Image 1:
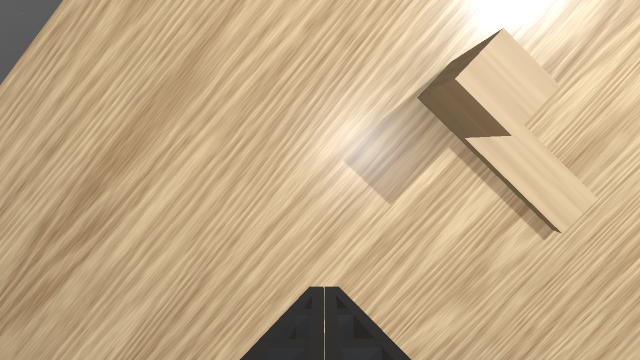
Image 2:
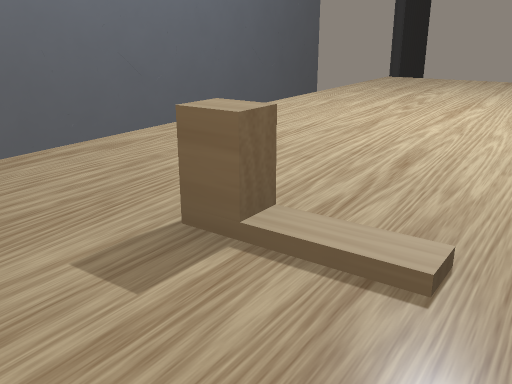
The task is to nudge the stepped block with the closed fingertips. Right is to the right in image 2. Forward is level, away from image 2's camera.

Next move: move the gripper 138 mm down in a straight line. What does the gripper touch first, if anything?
Nothing
